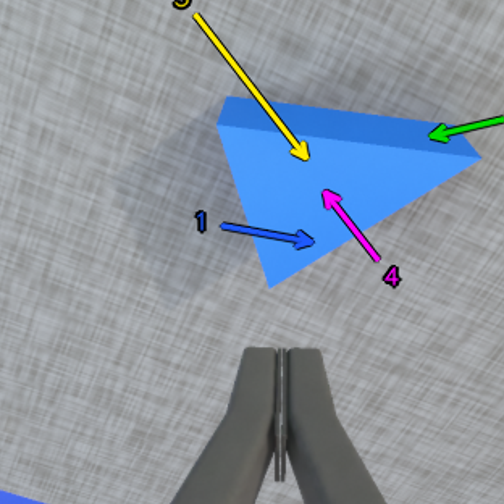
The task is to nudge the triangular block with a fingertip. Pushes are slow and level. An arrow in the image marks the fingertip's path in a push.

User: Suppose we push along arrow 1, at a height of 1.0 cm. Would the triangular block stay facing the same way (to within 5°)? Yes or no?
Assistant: No
